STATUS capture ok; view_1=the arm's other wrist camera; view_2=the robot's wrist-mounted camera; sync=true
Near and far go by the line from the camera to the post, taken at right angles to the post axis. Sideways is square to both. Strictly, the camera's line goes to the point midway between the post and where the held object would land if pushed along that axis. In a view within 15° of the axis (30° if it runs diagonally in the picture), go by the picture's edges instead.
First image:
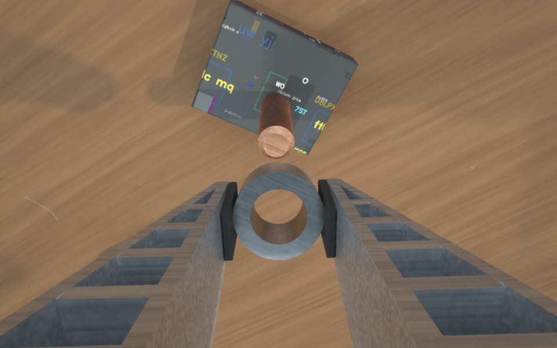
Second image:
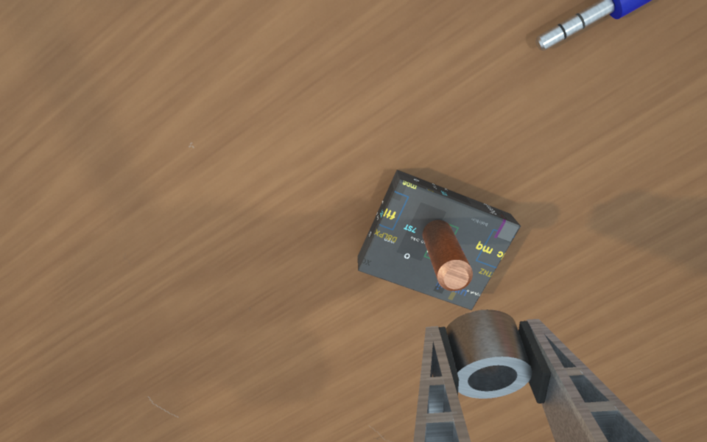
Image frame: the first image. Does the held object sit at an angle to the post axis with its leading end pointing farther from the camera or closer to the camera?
Farther
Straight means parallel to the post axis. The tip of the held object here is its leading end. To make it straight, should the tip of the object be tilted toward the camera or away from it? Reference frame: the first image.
The tip should be tilted 19° toward the camera.
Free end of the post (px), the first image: (276, 145)
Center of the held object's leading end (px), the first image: (277, 200)
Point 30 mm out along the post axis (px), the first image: (277, 190)
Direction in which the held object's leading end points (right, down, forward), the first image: [-0.01, -0.19, 0.98]
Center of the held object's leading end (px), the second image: (479, 331)
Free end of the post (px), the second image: (456, 278)
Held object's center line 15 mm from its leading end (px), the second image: (491, 377)
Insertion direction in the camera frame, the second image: [-0.01, -0.39, 0.92]
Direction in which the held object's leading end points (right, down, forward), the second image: [-0.03, -0.66, 0.75]
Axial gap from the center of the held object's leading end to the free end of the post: 33.4 mm
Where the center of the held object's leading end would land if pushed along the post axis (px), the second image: (455, 275)
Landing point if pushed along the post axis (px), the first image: (276, 148)
